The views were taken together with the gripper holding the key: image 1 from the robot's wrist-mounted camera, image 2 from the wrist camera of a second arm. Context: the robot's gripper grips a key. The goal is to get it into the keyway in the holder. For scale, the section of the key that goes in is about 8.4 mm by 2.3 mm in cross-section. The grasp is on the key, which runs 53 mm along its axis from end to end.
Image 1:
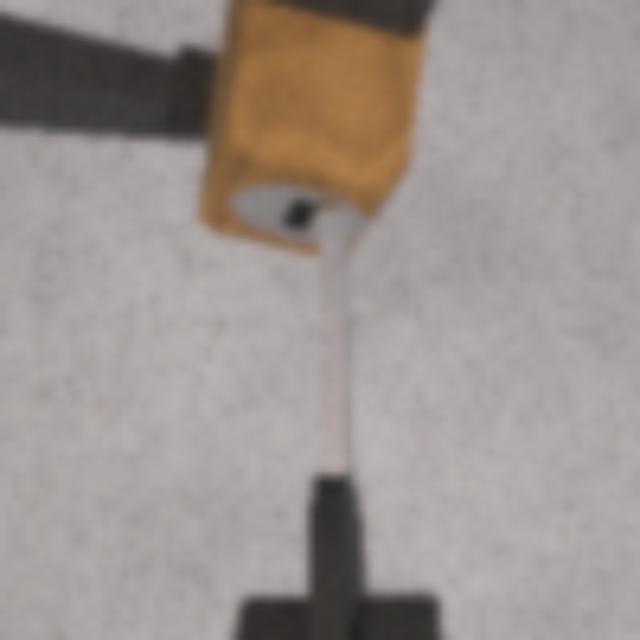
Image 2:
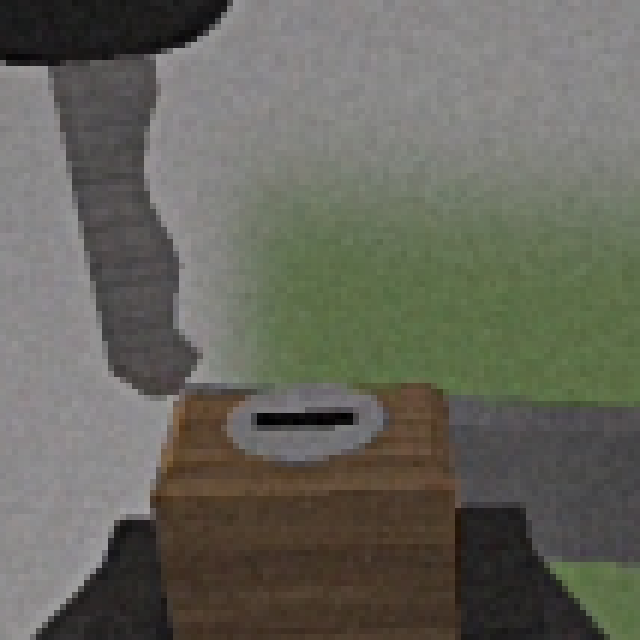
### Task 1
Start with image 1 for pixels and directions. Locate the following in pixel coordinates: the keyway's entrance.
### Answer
(300,215)
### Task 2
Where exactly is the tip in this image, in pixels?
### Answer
(333,198)
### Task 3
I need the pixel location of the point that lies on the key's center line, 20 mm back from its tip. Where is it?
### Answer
(337,402)
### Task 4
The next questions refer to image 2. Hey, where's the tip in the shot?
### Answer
(161,392)
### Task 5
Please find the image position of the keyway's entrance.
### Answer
(305,419)
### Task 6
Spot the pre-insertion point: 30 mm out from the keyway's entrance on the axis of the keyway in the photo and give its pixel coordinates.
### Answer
(273,73)
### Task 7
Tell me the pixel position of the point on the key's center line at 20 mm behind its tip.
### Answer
(119,162)
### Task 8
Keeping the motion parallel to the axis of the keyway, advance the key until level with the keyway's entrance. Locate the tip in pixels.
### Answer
(165,418)
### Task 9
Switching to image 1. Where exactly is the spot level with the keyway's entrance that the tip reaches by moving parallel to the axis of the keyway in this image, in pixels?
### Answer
(337,173)
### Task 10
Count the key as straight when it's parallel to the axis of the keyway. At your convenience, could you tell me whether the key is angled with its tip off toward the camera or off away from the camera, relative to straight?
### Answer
Away
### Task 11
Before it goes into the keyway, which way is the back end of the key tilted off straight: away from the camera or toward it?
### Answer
The back end is tilted 2° toward the camera.
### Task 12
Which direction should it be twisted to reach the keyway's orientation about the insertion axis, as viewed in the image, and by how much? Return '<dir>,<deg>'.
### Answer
clockwise,18
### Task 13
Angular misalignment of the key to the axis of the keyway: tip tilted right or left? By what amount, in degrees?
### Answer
8° left
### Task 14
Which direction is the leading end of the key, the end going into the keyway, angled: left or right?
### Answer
left
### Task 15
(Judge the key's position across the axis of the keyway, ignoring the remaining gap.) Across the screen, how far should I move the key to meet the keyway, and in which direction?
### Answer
3.1 mm to the left
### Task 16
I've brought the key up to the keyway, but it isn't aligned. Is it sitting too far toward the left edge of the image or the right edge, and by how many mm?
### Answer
The right edge, 3.1 mm
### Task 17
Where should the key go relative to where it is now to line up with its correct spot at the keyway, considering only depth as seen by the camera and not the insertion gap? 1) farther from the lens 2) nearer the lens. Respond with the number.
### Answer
1
